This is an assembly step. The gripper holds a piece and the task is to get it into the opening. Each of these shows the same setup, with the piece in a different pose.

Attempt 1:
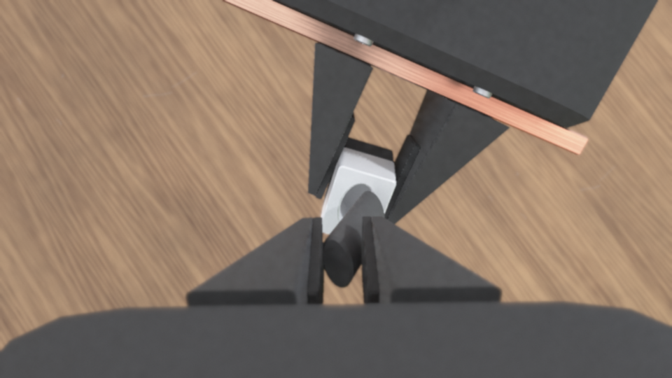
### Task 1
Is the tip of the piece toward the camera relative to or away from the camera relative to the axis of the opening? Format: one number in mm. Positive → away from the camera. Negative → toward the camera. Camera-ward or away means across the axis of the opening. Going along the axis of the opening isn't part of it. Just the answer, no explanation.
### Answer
-1
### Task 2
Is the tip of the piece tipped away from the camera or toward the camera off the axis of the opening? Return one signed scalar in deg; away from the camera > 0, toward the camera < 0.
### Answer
5
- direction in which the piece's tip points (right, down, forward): [0.35, -0.37, 0.86]

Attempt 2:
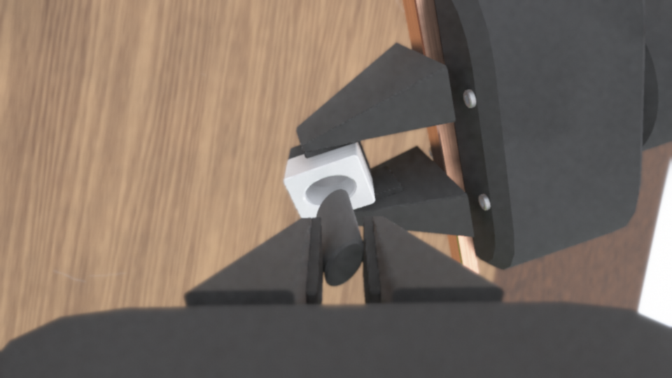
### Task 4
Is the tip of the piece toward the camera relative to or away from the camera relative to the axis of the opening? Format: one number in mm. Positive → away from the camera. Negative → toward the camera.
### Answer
2
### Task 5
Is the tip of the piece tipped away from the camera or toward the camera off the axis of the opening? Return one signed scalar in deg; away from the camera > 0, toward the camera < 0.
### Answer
4
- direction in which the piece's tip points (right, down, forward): [-0.11, -0.42, 0.90]

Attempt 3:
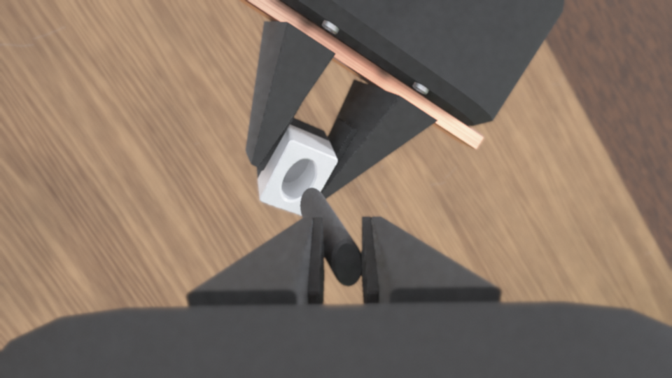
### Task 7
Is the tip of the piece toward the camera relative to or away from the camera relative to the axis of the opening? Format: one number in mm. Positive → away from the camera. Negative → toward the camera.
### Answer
-1
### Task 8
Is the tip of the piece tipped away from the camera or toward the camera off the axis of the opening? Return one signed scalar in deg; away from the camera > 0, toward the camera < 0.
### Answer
1
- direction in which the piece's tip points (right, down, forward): [-0.32, -0.43, 0.84]

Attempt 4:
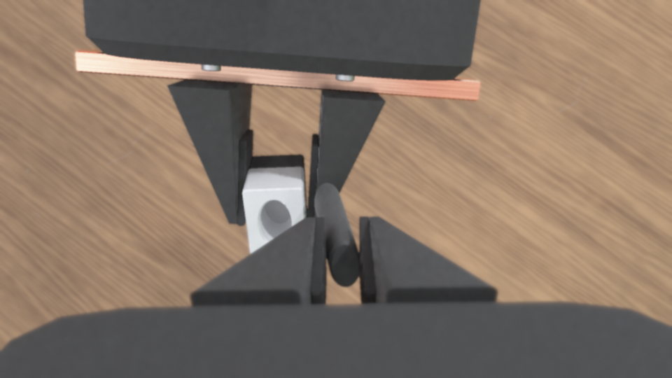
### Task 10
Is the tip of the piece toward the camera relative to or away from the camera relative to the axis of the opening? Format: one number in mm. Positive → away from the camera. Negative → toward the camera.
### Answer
-8
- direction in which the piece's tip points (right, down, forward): [-0.16, -0.48, 0.86]

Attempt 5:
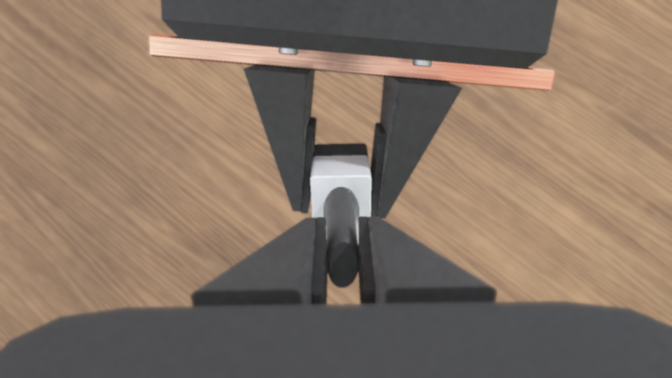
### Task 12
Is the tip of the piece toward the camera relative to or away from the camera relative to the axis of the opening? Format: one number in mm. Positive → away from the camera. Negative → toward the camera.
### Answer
-2
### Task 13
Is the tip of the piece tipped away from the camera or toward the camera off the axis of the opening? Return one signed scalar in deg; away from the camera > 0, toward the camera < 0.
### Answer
4
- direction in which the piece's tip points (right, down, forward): [-0.02, -0.42, 0.91]

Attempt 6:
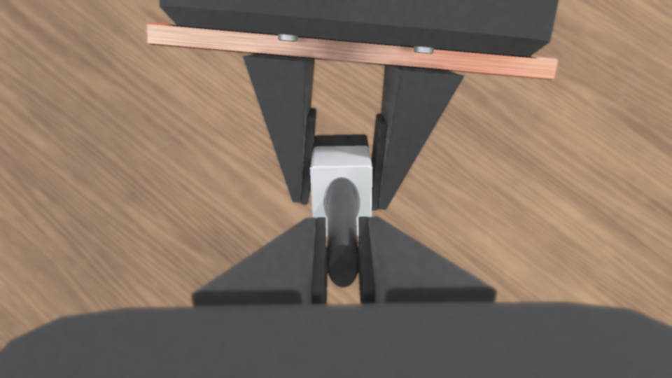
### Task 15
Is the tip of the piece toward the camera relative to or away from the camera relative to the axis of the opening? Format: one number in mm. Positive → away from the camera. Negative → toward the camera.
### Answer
0
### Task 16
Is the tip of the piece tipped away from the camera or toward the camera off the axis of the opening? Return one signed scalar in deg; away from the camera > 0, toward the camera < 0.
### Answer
0
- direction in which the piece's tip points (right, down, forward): [0.00, -0.48, 0.88]

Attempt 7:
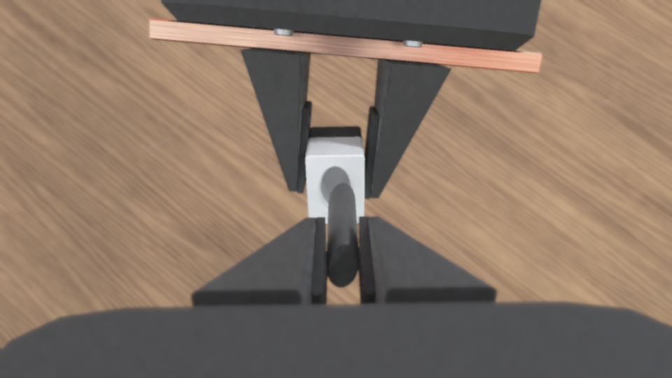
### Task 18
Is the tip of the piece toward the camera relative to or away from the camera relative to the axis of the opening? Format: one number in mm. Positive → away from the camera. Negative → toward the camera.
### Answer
0
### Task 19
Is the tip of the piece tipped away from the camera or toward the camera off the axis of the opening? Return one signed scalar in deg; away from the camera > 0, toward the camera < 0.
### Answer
0
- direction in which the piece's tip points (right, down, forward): [0.00, -0.48, 0.88]
